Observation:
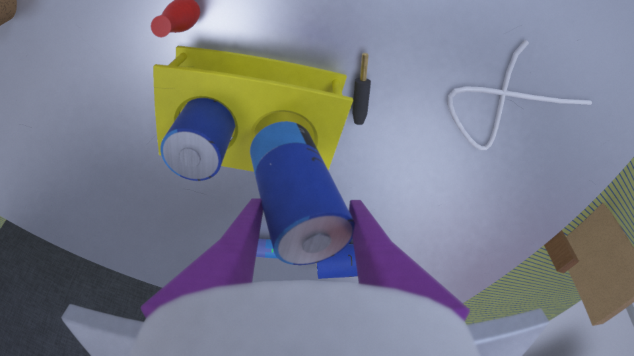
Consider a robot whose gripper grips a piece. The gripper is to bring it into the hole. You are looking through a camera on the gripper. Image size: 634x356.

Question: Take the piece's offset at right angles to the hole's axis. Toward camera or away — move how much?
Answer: 4.6 mm away from the camera.
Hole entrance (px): (283, 140)
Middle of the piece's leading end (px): (281, 148)
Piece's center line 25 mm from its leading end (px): (292, 179)
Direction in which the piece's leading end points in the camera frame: [-0.30, -0.66, 0.69]
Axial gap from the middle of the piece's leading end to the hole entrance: 14.1 mm
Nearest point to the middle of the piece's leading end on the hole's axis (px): (281, 155)
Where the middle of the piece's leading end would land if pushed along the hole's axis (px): (283, 133)
